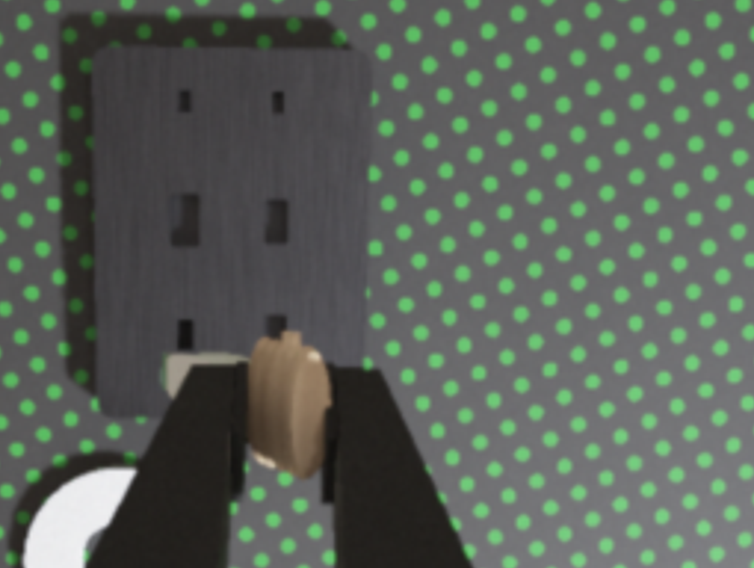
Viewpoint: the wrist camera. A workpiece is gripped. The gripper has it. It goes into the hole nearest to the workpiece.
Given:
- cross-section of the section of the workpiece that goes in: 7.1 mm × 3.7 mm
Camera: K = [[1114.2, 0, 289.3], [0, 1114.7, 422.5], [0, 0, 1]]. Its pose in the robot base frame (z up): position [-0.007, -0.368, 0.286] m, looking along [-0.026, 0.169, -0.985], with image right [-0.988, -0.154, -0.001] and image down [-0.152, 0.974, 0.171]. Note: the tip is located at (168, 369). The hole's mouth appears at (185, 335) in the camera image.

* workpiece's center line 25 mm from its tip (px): (221, 386)
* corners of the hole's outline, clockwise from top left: (176, 319), (193, 320), (193, 350), (176, 350)
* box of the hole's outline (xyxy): [176, 319, 193, 350]
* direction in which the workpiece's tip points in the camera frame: [-0.46, -0.16, 0.88]
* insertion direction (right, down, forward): [0.00, -0.17, 0.99]
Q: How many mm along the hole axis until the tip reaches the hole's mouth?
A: Unclear when looking along the axis: about 59 to 88 mm. A look from the side would help.
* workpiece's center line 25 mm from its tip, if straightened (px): (153, 387)
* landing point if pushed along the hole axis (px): (196, 337)
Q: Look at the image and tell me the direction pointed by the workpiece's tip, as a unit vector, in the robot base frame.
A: [0.45, 0.06, -0.89]
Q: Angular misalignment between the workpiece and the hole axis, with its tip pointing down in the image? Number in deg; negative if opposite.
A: -0.4
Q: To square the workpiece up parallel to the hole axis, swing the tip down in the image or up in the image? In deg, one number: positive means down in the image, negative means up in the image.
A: 0.4
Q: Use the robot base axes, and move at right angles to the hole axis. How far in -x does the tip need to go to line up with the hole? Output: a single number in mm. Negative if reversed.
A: -2.9
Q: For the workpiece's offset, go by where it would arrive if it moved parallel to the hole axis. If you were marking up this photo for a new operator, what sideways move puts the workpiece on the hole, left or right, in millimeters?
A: Left, 2.9 mm
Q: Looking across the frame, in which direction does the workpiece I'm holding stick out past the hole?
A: To the right.
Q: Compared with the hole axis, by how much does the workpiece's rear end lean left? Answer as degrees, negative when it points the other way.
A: -27.2
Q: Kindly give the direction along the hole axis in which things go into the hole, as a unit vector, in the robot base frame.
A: [0.00, 0.00, -1.00]
